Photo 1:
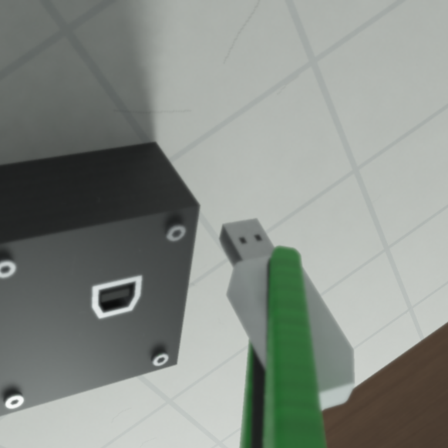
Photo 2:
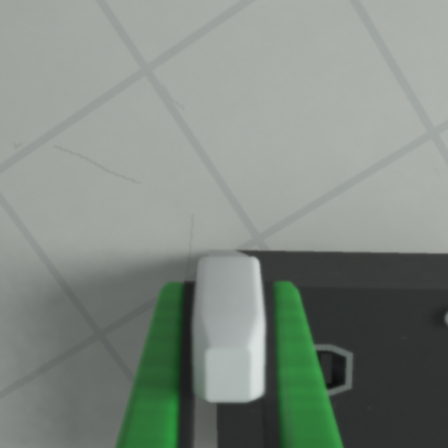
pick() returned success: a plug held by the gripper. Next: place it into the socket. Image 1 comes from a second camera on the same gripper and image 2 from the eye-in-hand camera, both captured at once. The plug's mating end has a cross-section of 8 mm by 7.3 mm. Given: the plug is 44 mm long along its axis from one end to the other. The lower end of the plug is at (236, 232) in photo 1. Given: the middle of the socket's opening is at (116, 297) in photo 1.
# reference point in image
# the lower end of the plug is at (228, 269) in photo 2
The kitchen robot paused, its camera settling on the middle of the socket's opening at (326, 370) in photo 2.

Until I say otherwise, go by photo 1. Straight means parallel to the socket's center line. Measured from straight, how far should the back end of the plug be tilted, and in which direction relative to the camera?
3°, toward the camera

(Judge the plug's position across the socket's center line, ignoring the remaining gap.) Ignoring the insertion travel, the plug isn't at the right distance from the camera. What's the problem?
It's too close to the camera.

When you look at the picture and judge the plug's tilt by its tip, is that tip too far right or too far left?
The tip is too far right.

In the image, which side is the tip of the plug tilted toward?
Right
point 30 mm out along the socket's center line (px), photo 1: (171, 399)
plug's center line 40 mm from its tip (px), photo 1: (321, 382)
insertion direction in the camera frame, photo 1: [-0.48, -0.66, 0.58]
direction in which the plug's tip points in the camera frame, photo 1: [-0.42, -0.72, 0.54]
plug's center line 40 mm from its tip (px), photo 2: (228, 363)
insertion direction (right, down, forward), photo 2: [0.08, -0.32, 0.94]
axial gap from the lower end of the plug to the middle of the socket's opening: 7 mm
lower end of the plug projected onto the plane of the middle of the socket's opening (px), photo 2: (231, 258)
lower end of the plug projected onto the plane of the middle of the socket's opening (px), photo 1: (221, 212)

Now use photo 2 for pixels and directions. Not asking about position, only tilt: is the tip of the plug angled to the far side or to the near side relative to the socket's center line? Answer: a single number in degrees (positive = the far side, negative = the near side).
-2
